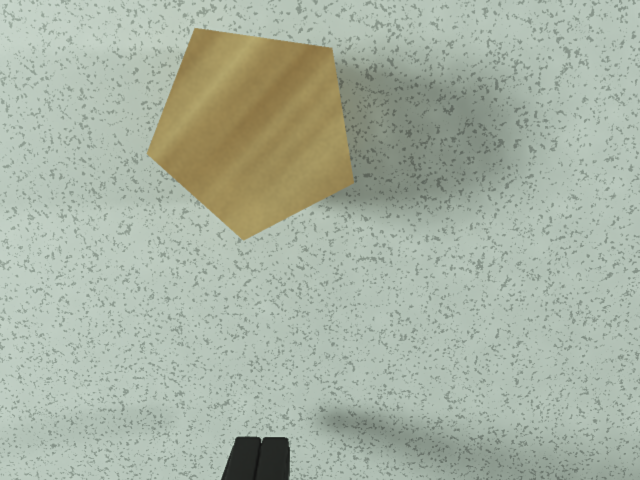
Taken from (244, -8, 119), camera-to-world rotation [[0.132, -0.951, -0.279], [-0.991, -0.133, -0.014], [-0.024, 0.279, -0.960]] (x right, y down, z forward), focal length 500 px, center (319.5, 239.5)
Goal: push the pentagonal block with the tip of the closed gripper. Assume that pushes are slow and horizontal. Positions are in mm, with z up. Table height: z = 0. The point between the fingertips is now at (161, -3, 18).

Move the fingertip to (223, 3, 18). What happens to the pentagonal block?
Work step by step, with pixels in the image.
The push goes from (262, 447) to (267, 191).
In the image, it goes mostly up.
The center of mass is at (268, 127).
The push's line passes through the center of mass.
Pushing up, through the center of mass, slides it with almost no turn.
Answer: It slides along with almost no turn.

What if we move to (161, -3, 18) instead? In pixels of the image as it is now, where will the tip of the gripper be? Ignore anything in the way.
(263, 446)

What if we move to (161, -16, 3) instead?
(318, 417)

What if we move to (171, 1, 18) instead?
(251, 408)
